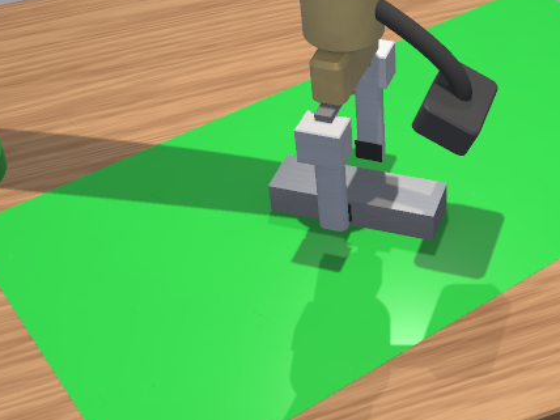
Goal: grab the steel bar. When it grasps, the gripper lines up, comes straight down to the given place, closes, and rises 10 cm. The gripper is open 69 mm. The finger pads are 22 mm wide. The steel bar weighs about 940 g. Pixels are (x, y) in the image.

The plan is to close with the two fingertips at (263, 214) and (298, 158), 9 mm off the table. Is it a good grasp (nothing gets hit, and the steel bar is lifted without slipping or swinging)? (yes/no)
no
